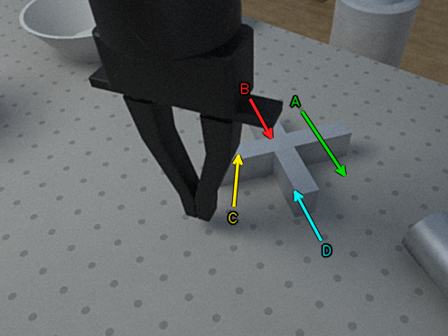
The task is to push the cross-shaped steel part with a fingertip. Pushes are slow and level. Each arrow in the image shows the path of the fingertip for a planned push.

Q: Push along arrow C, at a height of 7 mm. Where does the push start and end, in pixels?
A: From (233, 205) to (238, 156)

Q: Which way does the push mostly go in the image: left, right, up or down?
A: up

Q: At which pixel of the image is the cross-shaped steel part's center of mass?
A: (279, 154)

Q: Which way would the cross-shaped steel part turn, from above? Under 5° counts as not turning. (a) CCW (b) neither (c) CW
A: c
